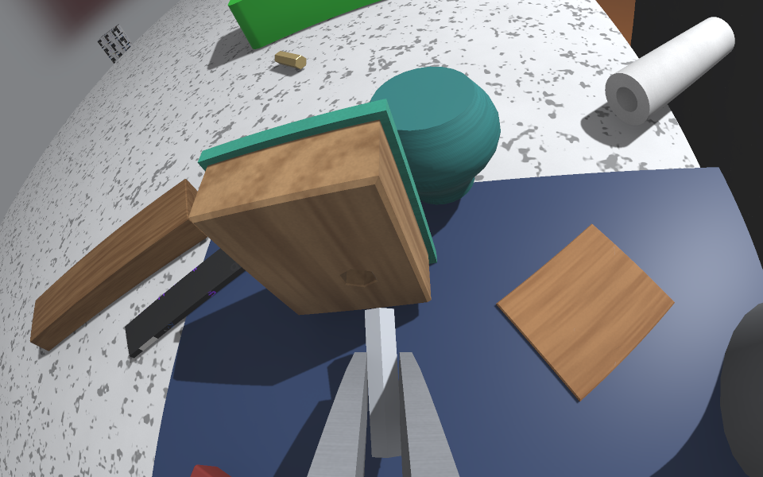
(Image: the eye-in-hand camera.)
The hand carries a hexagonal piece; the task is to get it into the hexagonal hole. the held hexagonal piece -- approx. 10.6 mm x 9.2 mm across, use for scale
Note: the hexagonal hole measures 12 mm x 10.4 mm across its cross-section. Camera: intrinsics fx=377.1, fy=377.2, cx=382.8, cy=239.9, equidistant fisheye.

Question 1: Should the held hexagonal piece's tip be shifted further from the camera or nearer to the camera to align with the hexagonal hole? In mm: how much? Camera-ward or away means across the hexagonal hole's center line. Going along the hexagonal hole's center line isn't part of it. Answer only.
nearer, 6.2 mm

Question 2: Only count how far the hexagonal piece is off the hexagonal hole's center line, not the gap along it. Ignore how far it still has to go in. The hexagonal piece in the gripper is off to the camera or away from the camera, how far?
Away from the camera, 6.2 mm.

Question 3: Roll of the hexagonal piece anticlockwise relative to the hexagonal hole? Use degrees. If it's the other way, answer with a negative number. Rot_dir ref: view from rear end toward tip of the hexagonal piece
-16

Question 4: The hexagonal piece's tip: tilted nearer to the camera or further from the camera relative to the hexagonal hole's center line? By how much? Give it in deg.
nearer, 10°

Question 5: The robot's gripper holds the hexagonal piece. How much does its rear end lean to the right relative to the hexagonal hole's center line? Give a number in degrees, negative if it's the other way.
4

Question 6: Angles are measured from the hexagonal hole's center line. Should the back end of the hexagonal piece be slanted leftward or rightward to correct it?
It should be slanted leftward.
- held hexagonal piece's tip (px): [379, 311]
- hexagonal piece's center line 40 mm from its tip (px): [386, 437]
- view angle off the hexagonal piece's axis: 78°
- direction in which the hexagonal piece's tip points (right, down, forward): [-0.05, -0.92, 0.38]

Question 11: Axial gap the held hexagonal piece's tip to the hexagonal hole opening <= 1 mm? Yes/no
no
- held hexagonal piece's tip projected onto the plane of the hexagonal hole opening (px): [379, 287]
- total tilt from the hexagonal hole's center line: 11°
